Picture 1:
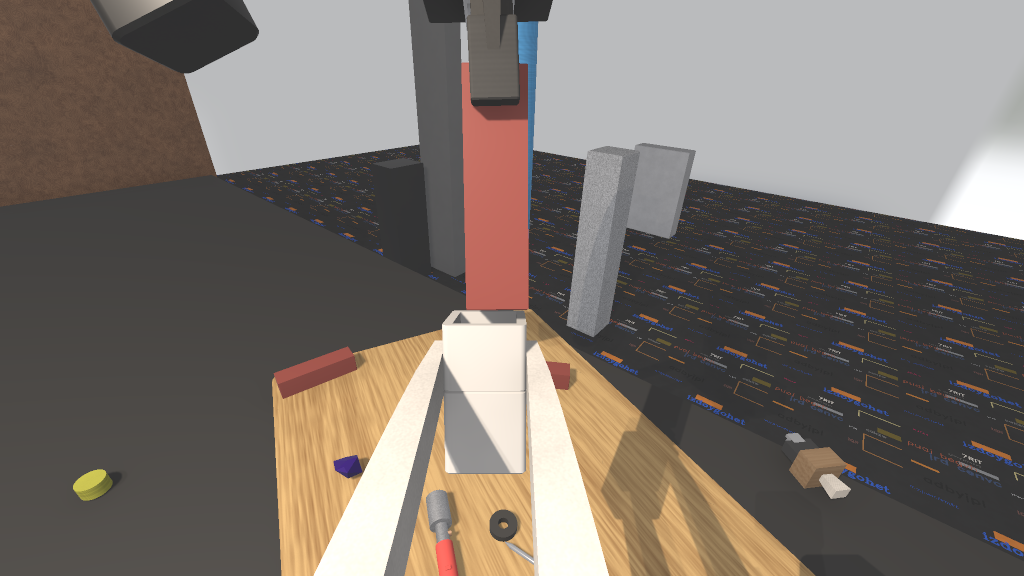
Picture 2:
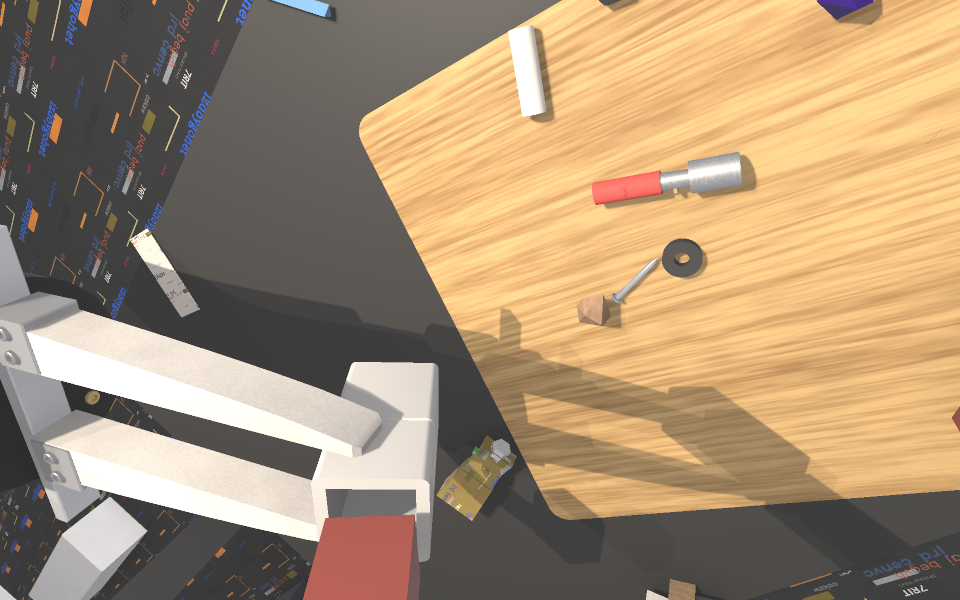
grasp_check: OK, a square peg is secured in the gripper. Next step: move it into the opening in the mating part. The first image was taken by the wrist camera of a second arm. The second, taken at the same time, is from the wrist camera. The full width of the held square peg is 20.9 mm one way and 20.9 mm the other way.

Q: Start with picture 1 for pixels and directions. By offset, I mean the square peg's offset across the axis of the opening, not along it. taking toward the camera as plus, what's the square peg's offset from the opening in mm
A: -1 mm

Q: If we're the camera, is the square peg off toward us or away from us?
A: away from us

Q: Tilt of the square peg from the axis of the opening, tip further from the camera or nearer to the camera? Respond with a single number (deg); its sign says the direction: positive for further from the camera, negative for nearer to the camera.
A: -0.5

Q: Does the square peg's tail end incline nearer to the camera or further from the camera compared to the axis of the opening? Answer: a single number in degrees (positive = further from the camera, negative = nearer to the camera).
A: 0.5

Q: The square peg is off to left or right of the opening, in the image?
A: Right

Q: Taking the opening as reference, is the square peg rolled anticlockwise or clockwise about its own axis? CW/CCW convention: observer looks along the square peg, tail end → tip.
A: Anticlockwise
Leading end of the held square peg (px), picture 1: (497, 305)
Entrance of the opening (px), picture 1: (486, 317)
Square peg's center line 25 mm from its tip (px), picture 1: (496, 236)
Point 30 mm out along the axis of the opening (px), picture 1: (485, 233)
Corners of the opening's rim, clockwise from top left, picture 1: (460, 311), (516, 311), (516, 323), (452, 323)
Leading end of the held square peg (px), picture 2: (374, 546)
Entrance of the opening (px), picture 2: (373, 522)
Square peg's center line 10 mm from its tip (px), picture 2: (368, 582)
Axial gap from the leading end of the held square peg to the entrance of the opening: 4 mm
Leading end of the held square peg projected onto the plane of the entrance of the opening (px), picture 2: (377, 533)
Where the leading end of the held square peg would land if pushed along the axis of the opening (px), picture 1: (497, 316)

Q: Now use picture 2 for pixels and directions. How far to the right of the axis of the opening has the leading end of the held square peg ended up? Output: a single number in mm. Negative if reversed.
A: 1

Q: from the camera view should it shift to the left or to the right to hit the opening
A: to the left
